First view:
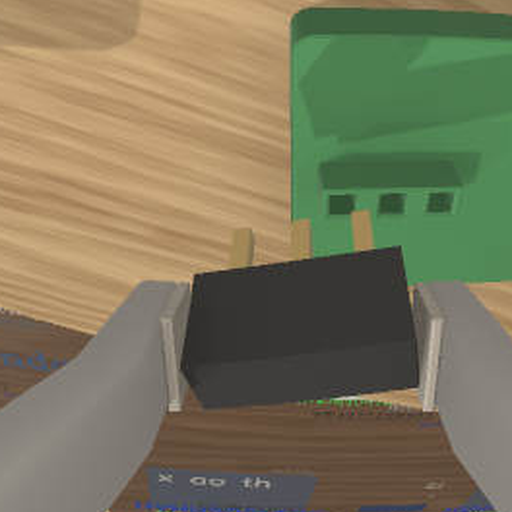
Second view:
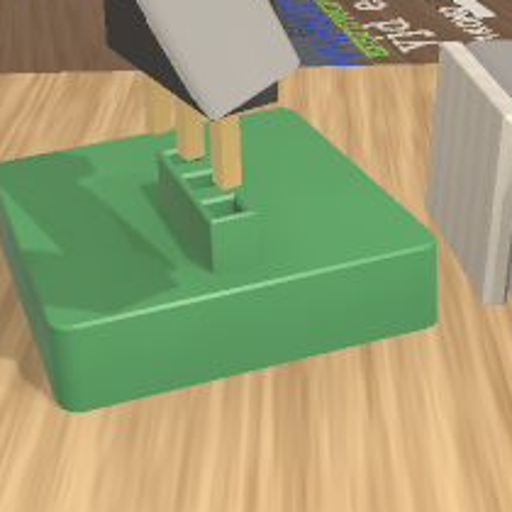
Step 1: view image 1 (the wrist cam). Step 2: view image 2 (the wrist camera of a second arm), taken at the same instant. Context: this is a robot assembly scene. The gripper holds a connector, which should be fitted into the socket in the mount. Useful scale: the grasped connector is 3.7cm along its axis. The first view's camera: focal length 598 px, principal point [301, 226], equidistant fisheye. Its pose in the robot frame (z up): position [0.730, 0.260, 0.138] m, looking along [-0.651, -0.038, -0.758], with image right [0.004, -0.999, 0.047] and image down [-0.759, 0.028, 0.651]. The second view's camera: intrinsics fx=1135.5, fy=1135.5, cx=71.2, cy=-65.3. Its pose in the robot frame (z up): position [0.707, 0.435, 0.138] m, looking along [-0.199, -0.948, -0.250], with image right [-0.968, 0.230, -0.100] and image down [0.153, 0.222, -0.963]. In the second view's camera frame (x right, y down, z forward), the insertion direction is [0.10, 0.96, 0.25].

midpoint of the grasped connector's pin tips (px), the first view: [302, 226]
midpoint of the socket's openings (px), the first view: [393, 205]
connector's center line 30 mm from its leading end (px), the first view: [302, 345]
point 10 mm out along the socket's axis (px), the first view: [400, 233]
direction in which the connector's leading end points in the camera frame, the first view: [0.00, -0.66, 0.75]
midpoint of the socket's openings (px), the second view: [203, 178]
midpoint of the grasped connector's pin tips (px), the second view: [191, 154]
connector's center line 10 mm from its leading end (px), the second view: [188, 103]
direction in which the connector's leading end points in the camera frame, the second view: [0.08, 0.95, 0.29]
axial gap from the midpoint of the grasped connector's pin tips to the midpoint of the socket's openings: 17.3 mm
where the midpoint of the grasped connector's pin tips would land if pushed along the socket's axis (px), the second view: [197, 240]
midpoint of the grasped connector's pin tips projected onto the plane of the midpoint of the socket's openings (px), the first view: [298, 176]

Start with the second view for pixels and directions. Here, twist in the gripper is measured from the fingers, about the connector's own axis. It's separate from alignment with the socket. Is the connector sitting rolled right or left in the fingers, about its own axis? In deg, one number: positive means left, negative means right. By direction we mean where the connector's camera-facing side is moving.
-11

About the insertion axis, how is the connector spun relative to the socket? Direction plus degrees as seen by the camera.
CCW 11°

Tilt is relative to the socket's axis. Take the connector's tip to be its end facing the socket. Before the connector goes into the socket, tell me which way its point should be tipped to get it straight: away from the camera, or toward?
Toward

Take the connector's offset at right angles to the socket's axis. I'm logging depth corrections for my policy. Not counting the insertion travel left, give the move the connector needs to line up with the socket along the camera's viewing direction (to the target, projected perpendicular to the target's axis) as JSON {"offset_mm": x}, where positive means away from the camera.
{"offset_mm": 24.1}

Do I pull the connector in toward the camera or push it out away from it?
Push it out away from the camera, 24.1 mm.
